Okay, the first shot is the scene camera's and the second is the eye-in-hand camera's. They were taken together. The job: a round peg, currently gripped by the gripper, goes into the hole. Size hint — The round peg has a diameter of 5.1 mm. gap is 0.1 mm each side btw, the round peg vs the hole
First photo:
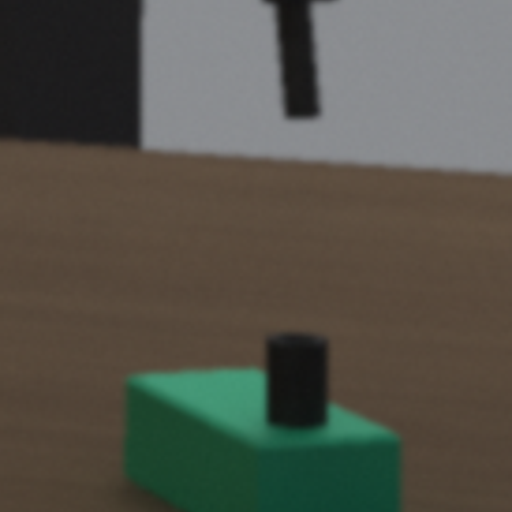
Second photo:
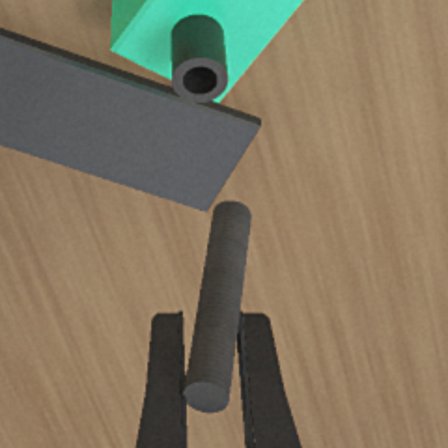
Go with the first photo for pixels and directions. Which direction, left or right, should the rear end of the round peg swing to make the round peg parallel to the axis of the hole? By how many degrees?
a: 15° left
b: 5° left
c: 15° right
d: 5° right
d
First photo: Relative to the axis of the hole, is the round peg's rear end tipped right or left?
left
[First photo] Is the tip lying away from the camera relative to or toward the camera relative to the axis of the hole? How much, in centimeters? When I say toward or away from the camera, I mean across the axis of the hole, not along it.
away, 0.33 cm
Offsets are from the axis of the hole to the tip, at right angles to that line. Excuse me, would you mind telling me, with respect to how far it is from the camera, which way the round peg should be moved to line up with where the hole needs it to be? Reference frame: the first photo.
Nearer the camera
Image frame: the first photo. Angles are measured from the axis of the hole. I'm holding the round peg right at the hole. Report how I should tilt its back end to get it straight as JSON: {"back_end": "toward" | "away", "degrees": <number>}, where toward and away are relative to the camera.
{"back_end": "away", "degrees": 8}
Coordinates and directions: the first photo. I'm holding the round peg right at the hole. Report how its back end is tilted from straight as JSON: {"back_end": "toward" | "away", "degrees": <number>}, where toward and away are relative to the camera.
{"back_end": "toward", "degrees": 8}
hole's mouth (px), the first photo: (297, 338)
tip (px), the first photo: (302, 115)
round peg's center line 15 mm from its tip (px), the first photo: (293, 9)
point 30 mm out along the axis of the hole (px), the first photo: (299, 120)
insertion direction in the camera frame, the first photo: [-0.01, 1.00, 0.01]
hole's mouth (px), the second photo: (200, 80)
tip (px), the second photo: (232, 215)
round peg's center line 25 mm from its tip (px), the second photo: (210, 370)
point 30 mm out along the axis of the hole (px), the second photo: (209, 221)
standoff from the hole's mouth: 3.03 cm
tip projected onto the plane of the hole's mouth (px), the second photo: (219, 73)
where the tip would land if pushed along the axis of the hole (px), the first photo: (300, 334)
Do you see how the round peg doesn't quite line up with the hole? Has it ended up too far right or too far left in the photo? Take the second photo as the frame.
It's ended up too far right.
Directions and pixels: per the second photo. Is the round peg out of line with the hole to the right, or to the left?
right
